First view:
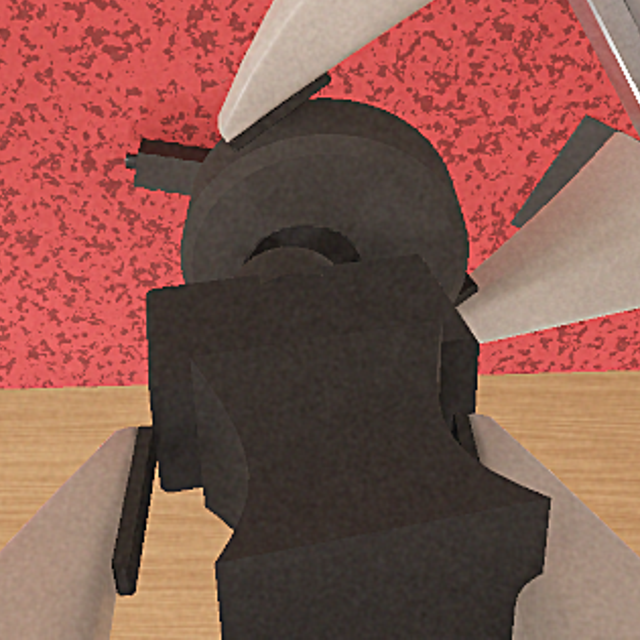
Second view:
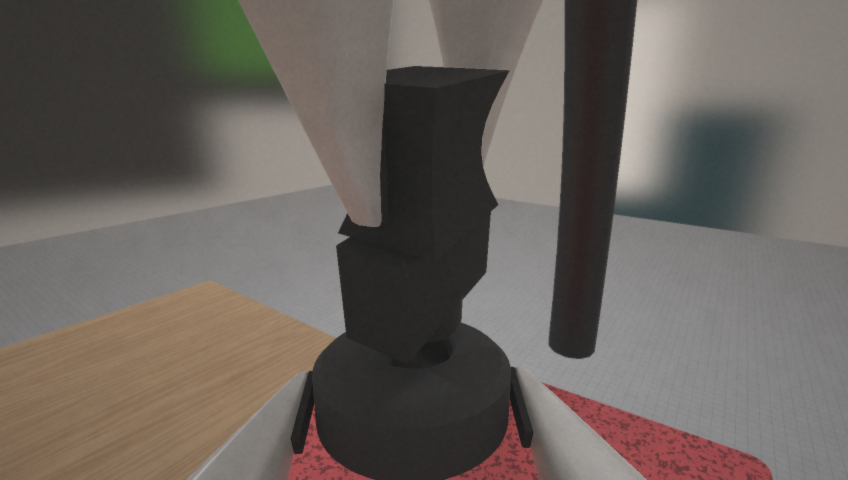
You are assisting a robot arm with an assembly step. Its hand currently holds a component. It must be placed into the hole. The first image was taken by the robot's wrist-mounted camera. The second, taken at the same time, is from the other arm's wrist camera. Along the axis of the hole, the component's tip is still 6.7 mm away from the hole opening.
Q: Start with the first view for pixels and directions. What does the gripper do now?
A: Swing the component's back end 10.6° left and 6.7° away from the camera, pivoting on its tip. Turn it 32.4° counterclockwise, as seen from its back end. Shift the component 4 mm right and 1 mm away from the camera. Then guide it straight in.
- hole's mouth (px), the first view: [305, 276]
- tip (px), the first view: [284, 297]
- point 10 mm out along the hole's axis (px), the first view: [305, 314]
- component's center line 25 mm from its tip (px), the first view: [314, 392]
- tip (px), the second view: [424, 318]
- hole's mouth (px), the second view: [414, 345]
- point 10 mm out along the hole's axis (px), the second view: [414, 311]
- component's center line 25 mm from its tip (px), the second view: [423, 235]
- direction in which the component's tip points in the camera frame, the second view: [0.00, 0.89, 0.46]
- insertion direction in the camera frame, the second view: [0.00, 0.97, 0.25]
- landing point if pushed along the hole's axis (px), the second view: [424, 341]
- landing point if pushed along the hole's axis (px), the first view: [284, 273]
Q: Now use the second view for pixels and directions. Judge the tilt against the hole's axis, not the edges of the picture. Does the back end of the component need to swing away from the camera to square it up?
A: Yes
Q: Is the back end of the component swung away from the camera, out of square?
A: No
